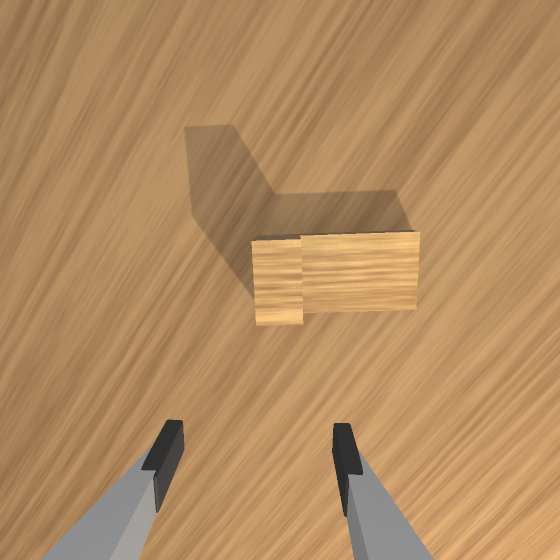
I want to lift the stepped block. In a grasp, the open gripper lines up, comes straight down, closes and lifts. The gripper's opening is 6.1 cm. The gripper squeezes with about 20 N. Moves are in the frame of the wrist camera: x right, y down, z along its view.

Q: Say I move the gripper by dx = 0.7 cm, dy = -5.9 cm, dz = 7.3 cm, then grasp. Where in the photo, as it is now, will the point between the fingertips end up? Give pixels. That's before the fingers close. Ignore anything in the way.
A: (276, 287)

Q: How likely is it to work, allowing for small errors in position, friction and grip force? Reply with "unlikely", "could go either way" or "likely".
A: could go either way
